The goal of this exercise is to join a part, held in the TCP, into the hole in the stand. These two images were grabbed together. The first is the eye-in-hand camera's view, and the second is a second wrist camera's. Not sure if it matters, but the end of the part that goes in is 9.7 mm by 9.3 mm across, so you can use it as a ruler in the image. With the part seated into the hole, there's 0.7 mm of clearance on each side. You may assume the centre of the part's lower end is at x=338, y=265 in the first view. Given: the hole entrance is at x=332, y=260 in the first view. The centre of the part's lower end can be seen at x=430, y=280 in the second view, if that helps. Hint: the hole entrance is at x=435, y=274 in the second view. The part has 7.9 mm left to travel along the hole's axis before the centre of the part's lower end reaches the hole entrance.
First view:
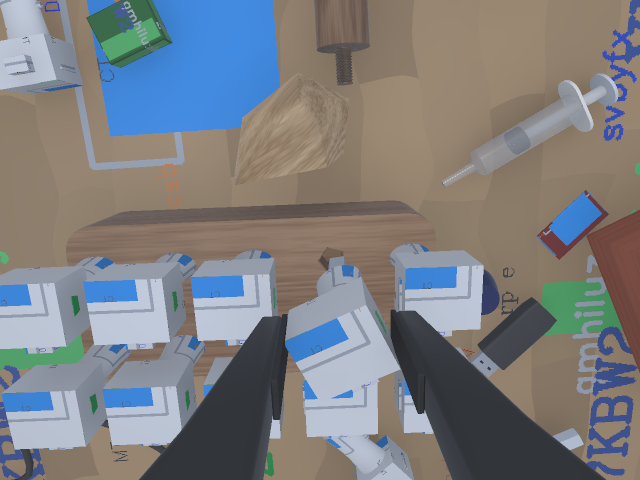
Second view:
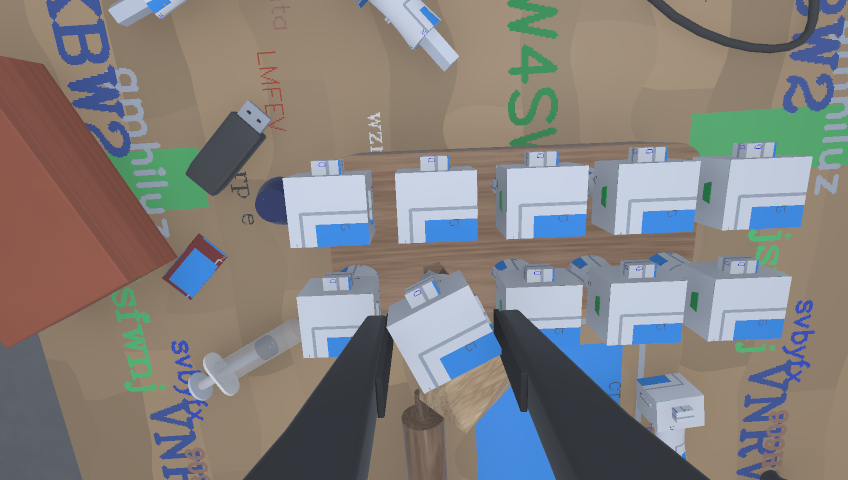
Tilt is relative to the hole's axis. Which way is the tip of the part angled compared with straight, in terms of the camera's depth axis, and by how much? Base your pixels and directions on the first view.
Toward the camera, 4.4°
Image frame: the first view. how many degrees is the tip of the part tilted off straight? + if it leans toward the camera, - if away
+4.4°
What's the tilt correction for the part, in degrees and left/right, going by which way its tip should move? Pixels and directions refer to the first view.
2.8° left
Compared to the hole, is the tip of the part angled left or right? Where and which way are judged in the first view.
Right.
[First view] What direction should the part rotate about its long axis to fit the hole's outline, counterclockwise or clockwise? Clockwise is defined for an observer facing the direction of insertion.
clockwise
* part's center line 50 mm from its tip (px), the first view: x=340, y=322
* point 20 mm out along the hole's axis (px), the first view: x=334, y=274
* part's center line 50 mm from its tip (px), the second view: x=440, y=318
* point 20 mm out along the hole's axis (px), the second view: x=436, y=289
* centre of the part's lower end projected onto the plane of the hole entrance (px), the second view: x=430, y=274
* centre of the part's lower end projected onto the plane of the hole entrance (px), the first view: x=337, y=260
